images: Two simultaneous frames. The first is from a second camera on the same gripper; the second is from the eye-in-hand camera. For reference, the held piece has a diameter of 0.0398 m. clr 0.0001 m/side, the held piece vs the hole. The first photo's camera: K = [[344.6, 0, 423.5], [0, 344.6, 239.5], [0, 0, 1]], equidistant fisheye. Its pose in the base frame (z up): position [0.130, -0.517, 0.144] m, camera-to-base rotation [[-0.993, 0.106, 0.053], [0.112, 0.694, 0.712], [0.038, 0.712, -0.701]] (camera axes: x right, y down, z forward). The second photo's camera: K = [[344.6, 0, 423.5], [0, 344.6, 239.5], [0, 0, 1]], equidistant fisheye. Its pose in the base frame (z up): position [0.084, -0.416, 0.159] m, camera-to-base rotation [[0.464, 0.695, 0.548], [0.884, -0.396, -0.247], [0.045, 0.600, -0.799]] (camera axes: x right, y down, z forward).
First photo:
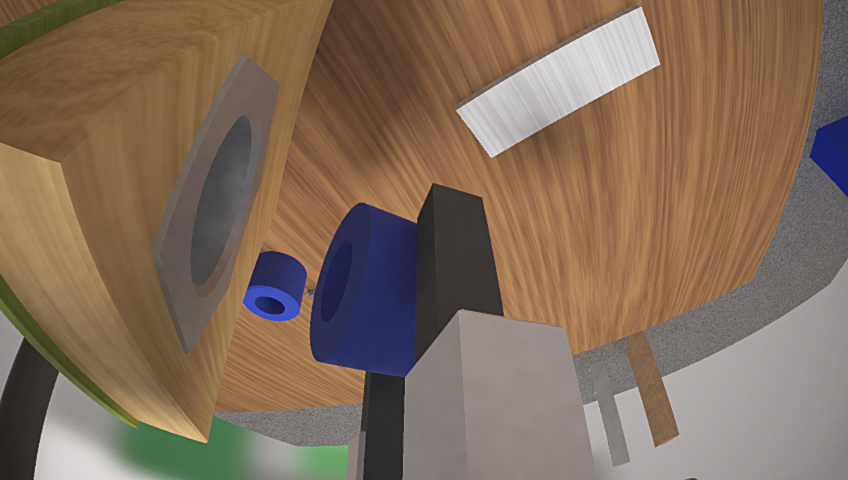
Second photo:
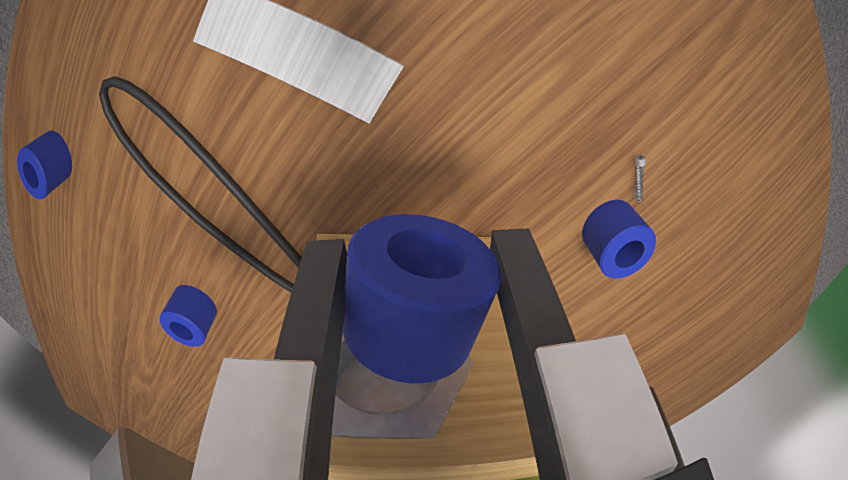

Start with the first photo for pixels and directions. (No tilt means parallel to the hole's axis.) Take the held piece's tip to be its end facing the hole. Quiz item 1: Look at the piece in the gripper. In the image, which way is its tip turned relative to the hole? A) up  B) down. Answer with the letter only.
A
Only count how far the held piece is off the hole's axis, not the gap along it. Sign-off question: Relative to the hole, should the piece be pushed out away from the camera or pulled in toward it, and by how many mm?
In toward the camera, 3 mm
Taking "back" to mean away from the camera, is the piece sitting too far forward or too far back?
too far back
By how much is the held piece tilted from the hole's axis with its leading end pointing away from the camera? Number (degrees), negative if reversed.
-8
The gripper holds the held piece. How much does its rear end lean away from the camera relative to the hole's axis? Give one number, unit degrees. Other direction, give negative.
8
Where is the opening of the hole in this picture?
(229, 203)
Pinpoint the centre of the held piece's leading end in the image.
(335, 280)
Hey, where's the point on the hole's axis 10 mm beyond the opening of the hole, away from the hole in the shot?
(268, 215)
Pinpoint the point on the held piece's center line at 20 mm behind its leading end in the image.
(406, 300)
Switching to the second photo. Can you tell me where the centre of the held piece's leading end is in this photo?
(408, 328)
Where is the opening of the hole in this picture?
(382, 362)
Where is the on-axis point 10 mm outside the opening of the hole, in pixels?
(381, 347)
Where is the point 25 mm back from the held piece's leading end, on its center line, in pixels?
(424, 264)
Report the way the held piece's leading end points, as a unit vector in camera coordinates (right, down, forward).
[-0.19, 0.82, 0.53]
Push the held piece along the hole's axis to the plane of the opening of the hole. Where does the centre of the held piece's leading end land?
(406, 376)
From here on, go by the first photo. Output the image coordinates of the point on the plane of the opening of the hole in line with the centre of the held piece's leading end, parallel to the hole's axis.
(219, 248)
